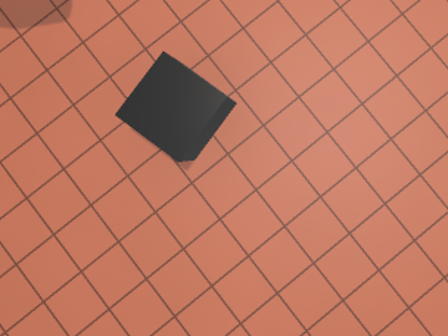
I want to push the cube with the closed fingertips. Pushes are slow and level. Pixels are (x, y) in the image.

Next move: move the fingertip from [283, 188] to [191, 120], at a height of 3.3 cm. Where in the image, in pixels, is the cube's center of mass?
[180, 108]

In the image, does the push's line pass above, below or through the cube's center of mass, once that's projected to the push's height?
Through it

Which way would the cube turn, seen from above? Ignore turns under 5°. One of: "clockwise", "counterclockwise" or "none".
none
